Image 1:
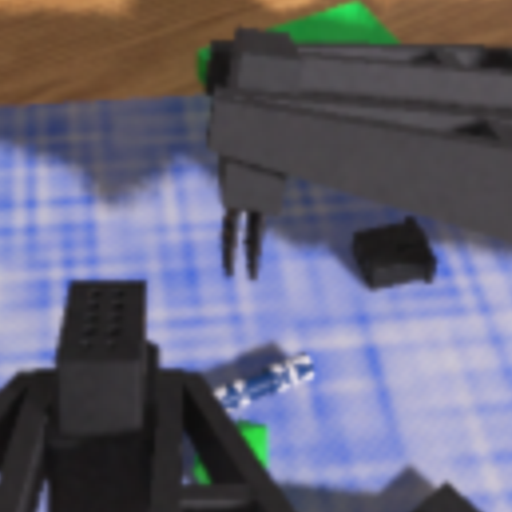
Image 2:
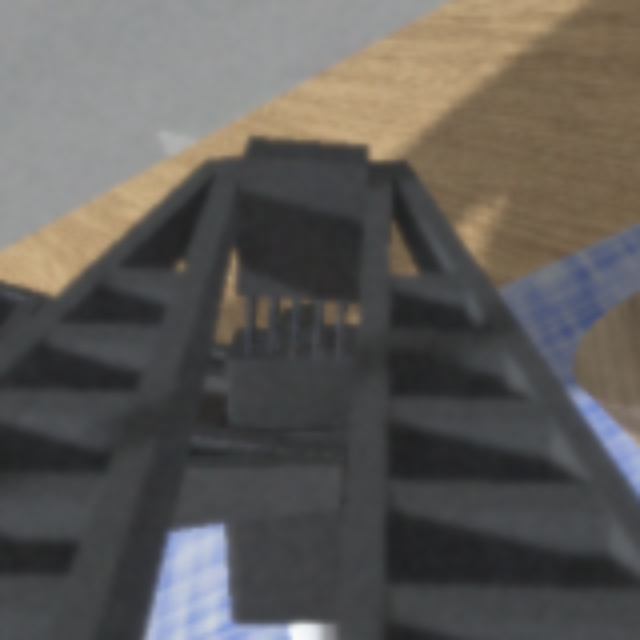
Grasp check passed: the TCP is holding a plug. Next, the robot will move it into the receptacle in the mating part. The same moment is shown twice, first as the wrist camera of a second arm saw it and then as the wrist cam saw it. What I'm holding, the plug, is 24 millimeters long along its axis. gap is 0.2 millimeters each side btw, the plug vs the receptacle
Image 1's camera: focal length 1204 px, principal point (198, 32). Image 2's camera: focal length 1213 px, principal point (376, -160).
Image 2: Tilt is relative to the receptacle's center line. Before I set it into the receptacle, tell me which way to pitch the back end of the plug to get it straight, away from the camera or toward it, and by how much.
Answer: Away from the camera by 8.1°

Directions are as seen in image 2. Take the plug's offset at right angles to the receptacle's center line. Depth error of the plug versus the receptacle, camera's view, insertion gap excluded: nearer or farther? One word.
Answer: nearer

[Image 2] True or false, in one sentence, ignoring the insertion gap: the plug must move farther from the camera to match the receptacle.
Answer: True, it must move farther from the camera.

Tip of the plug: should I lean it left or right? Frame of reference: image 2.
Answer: Right.
